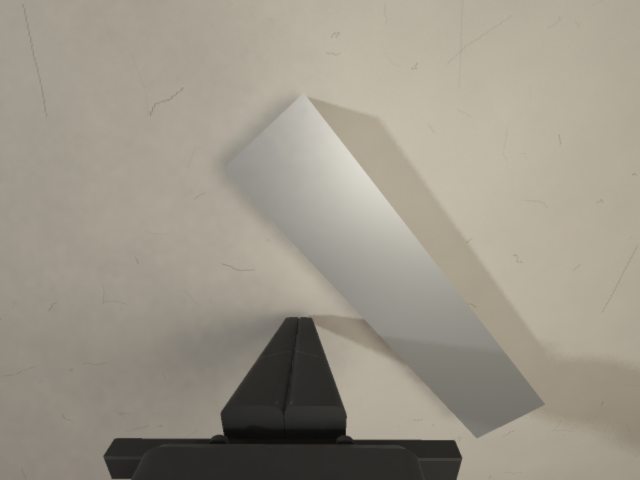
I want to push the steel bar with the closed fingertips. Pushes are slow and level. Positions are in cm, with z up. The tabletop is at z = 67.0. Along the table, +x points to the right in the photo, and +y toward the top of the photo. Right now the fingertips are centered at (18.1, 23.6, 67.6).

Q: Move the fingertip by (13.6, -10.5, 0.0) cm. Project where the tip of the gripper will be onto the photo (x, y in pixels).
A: (524, 462)

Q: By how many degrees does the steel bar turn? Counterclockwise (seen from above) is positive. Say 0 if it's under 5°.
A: 0
